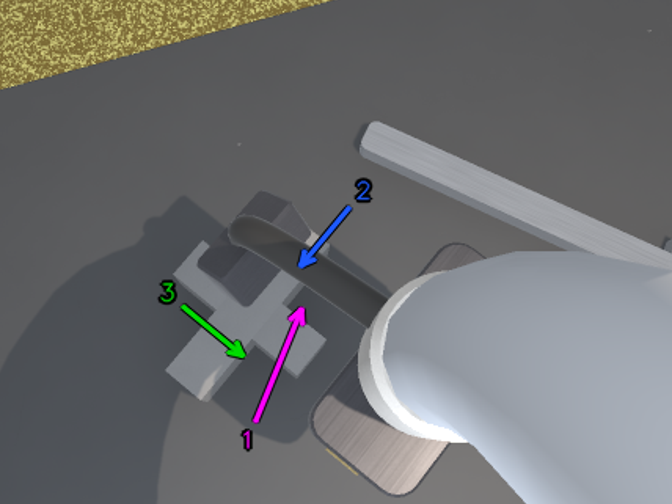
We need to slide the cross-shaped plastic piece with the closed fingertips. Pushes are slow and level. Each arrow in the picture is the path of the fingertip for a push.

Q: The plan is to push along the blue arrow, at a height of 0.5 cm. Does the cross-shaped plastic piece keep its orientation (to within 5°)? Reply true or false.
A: true
